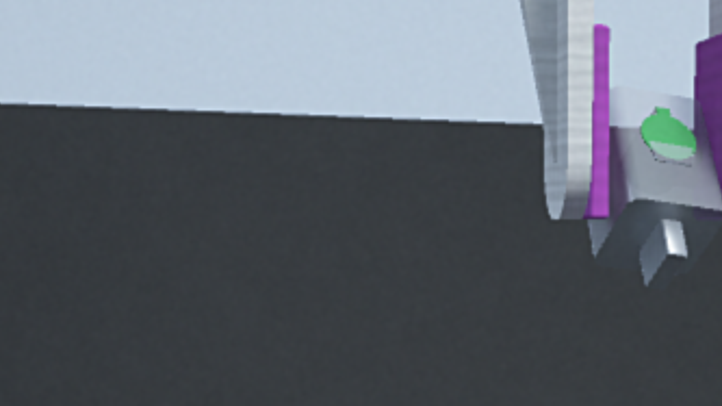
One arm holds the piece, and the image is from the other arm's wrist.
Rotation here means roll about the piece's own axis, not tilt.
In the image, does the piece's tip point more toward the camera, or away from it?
toward
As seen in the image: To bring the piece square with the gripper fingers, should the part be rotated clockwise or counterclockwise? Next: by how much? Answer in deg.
counterclockwise, 11 degrees
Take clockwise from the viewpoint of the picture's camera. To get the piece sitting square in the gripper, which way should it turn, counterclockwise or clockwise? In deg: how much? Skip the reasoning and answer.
counterclockwise, 11 degrees
